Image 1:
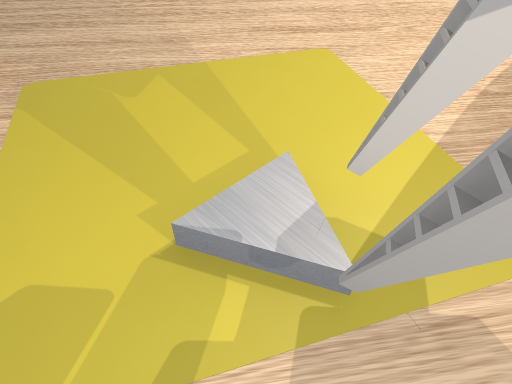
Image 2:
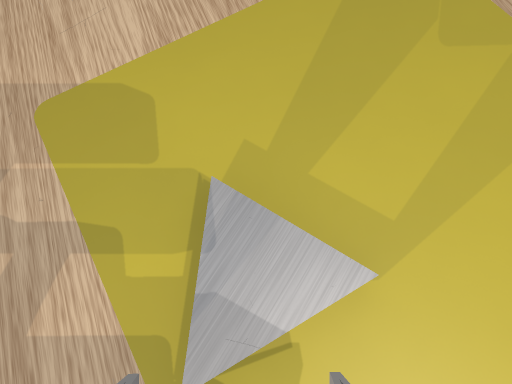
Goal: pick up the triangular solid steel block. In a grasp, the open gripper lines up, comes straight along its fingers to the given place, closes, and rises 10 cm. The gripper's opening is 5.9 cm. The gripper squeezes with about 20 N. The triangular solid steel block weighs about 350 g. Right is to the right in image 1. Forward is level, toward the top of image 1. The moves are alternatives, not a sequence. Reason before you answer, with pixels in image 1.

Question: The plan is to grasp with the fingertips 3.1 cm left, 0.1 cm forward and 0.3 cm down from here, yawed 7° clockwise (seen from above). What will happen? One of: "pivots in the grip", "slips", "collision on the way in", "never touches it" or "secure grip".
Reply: Open fingertips: (250, 280) and (294, 177)
Their height above the table: 2.3 cm
Way in: clear.
Between the pads: nothing. They close 0.7 cm short of it.
Answer: never touches it

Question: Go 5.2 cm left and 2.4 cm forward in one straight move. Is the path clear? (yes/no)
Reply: Path of the gripper's tip: (351, 218) to (229, 178)
Height above the table: 2.7 cm to 2.7 cm
Nothing is in the way.
Answer: yes
